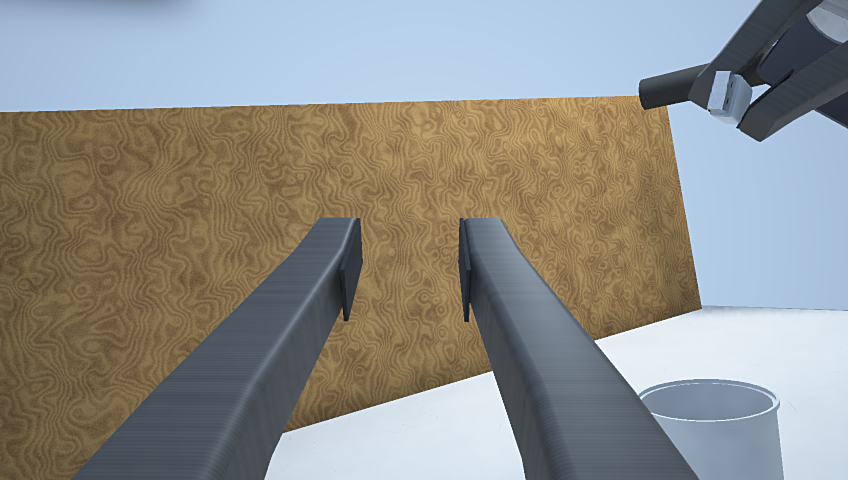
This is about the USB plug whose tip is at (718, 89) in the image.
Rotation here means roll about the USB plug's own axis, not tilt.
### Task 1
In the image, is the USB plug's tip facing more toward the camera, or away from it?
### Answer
Toward

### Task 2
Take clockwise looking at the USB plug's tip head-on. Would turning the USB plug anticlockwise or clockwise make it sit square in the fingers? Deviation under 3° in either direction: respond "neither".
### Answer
Clockwise

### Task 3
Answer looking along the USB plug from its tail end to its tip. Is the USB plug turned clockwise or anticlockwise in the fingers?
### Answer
Clockwise
